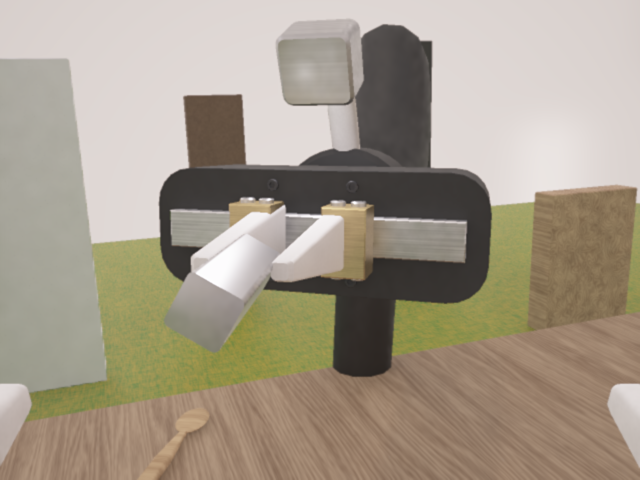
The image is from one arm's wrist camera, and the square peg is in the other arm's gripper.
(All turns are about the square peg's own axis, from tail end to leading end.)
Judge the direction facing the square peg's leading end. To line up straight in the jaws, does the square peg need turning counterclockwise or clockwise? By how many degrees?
counterclockwise, 30°
